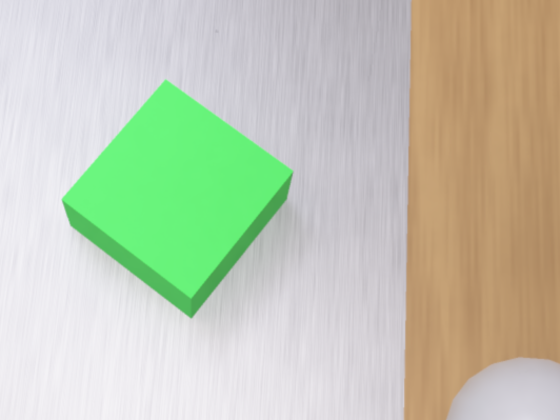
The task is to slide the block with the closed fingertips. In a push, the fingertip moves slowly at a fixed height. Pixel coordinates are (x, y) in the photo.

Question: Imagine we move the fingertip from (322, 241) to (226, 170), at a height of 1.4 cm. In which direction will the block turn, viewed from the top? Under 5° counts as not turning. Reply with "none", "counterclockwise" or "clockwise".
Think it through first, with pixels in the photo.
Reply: In the photo, it goes mostly left.
The center of mass is at (178, 199).
The push's line passes above the center of mass.
Pushing left, above the center of mass, turns it counterclockwise.
Answer: counterclockwise
